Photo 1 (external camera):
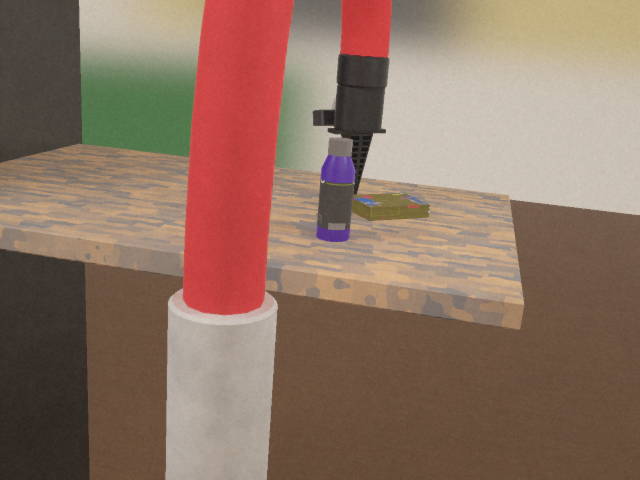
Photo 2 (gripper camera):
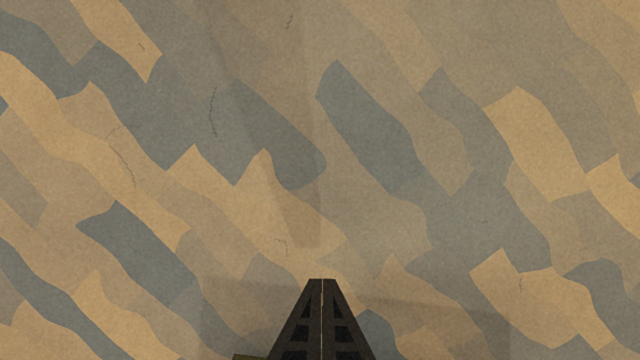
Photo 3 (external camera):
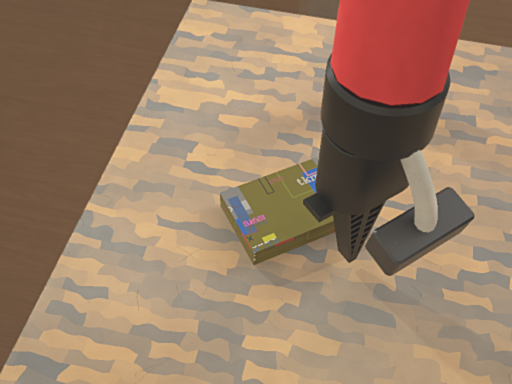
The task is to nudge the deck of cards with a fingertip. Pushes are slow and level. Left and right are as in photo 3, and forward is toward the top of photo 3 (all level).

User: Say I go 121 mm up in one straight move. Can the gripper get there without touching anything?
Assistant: Yes.
